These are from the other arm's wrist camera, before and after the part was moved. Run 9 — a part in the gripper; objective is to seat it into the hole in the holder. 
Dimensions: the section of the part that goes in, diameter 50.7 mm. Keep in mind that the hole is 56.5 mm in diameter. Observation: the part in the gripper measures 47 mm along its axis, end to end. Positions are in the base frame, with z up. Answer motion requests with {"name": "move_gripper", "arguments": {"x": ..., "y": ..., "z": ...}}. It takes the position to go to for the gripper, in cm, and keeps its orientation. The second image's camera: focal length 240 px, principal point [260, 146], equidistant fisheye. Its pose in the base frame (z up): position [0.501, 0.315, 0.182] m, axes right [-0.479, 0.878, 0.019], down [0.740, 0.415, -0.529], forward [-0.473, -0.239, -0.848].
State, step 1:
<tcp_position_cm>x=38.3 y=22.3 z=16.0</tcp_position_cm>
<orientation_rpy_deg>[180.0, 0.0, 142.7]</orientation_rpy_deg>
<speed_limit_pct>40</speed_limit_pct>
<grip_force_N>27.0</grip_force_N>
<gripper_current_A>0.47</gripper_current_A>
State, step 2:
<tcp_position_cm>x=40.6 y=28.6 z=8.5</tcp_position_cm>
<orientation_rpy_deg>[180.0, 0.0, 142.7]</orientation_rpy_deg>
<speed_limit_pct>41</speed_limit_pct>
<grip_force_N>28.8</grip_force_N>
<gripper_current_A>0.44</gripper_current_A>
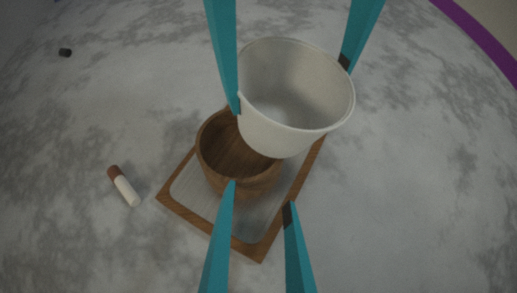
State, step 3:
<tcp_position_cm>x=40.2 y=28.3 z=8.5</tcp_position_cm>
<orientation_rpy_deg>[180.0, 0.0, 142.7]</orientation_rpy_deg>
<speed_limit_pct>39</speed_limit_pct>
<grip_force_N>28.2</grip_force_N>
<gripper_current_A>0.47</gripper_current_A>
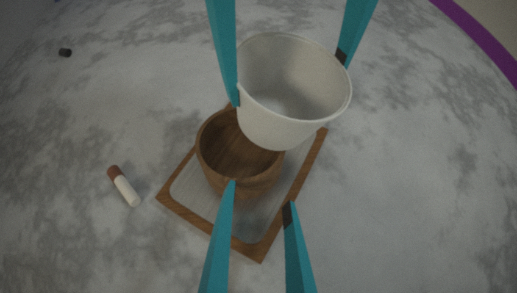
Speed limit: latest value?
39%

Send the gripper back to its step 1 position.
{"name": "move_gripper", "arguments": {"x": 38.3, "y": 22.3, "z": 16.0}}
